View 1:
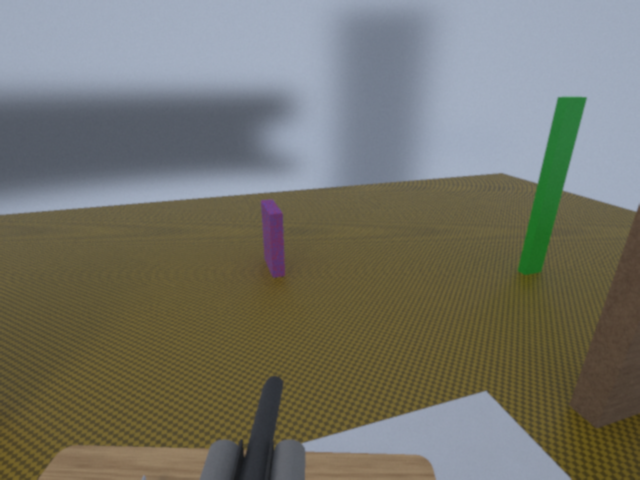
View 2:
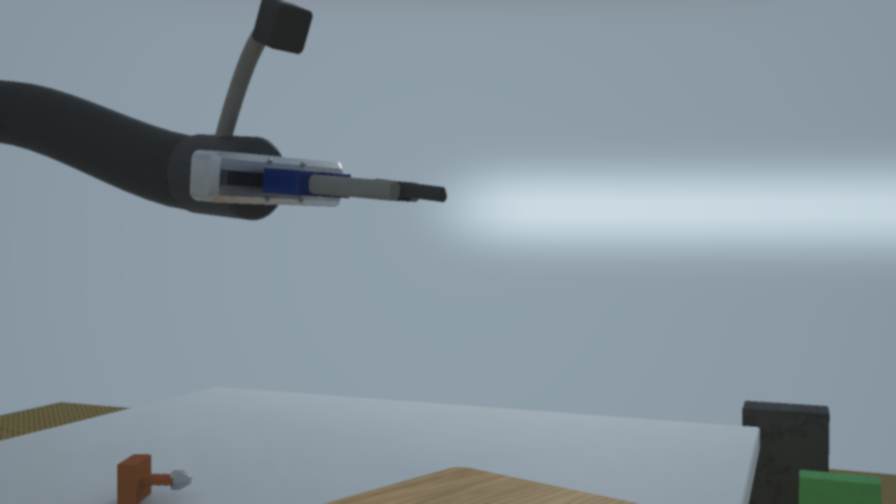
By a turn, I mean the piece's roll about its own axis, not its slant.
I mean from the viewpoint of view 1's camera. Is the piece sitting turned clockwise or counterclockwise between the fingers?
clockwise
